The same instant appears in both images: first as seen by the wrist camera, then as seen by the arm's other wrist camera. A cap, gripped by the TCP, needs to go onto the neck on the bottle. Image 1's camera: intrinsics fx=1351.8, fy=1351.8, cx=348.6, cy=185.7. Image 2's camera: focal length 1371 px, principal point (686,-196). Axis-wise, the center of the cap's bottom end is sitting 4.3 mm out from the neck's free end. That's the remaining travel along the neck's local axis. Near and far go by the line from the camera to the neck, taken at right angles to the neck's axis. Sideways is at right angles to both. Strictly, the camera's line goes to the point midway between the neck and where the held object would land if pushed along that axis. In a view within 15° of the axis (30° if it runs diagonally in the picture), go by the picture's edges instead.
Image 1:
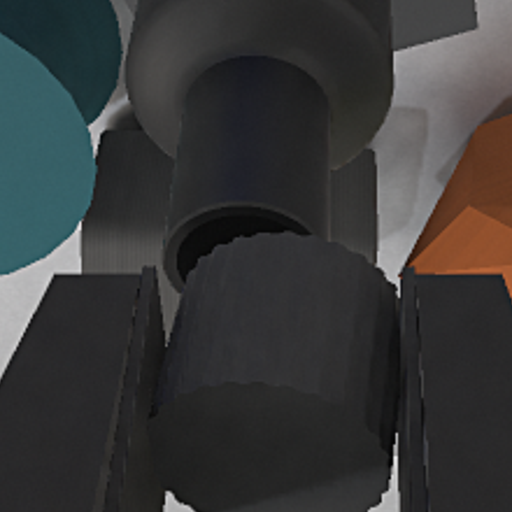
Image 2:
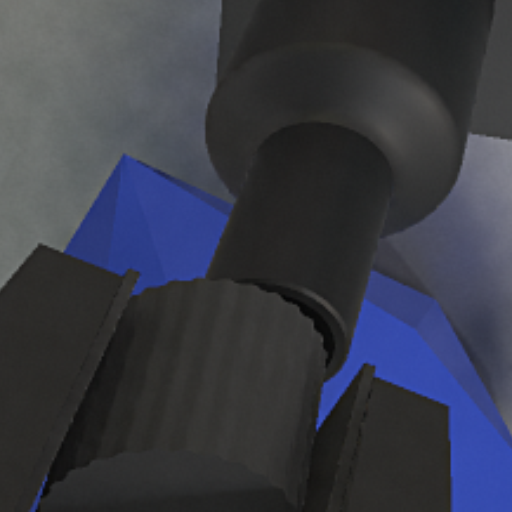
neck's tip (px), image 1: (244,265)
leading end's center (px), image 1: (294,313)
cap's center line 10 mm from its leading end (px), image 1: (275,414)
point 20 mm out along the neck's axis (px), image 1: (228,469)
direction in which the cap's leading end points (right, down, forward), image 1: [0.11, -0.67, 0.74]
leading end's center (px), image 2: (210,356)
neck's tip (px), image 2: (267,340)
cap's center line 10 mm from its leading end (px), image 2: (182,473)
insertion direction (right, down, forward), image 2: [0.00, -0.46, 0.89]
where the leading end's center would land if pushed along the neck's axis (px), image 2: (226,313)
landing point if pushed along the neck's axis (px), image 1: (295,274)
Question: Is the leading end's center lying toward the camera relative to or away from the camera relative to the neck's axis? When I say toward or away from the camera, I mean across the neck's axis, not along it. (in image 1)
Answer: away
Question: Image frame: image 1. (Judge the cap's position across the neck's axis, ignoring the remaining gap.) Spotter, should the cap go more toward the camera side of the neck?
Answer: Yes
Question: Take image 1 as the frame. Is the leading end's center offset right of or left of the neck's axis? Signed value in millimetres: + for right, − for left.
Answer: +4
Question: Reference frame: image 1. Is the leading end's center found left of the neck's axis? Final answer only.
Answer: no
